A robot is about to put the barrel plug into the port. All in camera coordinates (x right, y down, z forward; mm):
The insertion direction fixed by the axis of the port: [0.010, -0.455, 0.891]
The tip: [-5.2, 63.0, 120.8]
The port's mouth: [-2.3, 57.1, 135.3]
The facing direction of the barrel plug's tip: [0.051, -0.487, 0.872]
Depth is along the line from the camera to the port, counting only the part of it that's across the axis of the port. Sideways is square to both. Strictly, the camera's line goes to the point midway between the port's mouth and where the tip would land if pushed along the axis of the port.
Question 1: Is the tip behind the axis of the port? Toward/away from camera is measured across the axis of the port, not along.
no
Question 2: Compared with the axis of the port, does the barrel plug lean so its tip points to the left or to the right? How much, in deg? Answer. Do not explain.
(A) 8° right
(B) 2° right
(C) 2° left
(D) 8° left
B
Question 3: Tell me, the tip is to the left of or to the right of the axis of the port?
left
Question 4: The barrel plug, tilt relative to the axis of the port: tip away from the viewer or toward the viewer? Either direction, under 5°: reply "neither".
neither
